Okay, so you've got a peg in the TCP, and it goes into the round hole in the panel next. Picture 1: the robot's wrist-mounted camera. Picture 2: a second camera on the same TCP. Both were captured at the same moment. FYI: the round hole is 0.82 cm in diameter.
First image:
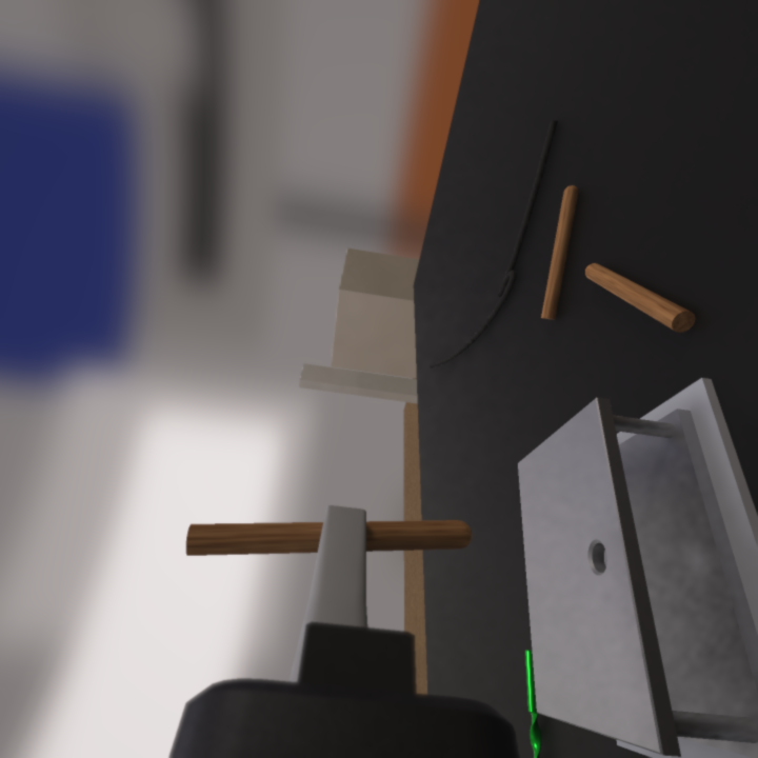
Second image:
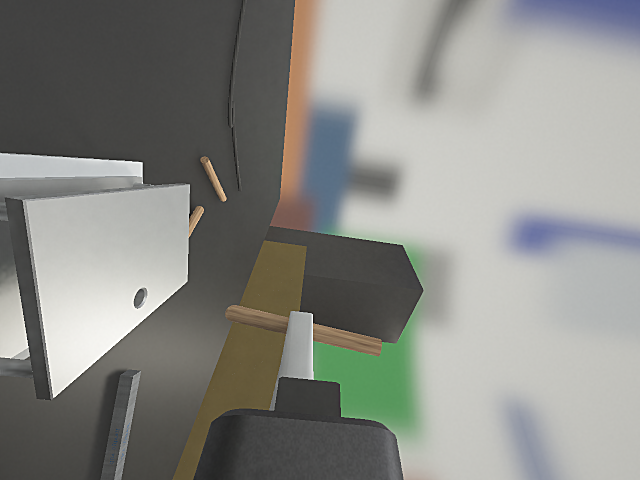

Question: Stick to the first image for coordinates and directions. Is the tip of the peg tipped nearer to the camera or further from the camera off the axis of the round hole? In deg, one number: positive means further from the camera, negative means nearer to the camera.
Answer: +4
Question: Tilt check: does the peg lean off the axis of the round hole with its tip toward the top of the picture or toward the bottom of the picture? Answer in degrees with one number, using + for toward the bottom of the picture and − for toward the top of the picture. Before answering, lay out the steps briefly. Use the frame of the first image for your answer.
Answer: Tip at (470, 534)
50 mm back along its center line: (292, 537)
If it were straight, that would be at (295, 513)
The difference has a component of 24.0 px toward the bottom of the picture
At about 3.9 px/mm, that's 24.0 / 3.9 = 6.2 mm
Its tail end leans asin(6.2 / 50) = 7° that way, so its tip points toward the top of the picture
Answer: -7
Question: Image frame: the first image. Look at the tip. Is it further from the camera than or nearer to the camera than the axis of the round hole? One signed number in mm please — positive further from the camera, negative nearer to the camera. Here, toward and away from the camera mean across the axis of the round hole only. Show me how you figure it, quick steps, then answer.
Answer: The first image: tip at (470, 534), round hole at (597, 557)
The second image: tip at (226, 311), round hole at (140, 297)
Let g be the gap along the axis, d the offset away from the first image's camera, and s the offset downward in the first image
s ≈ -2.3 mm
In the first image it looks 32.3 mm out along the axis: 0.86 g + 0.51 d = 32.3
In the second image it looks 1.4 mm across the axis (down is positive): -0.94 d + 0.34 s = 1.4
Solving: g = 38.9 mm, d = -2.3 mm
Answer: -2.3
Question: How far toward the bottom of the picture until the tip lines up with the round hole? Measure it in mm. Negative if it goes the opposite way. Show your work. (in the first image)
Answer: Tip at (470, 534), round hole at (597, 557)
Gap along the axis ≈ 39.1 mm
Pushed straight in, it lands at (601, 549)
Its miss has a component of 8.4 px toward the top of the picture
Scale that way ≈ 3.64 px/mm
Offset = 8.4 / 3.64 = 2.3 mm
Answer: +2.3
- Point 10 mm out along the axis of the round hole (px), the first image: (564, 553)
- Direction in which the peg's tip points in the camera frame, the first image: [0.98, 0.04, 0.17]
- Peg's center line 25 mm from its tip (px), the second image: (275, 323)
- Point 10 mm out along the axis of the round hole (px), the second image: (162, 300)
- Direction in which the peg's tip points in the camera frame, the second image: [-0.98, -0.21, 0.05]
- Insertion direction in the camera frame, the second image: [-0.99, -0.14, -0.07]
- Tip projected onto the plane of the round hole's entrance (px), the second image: (143, 301)
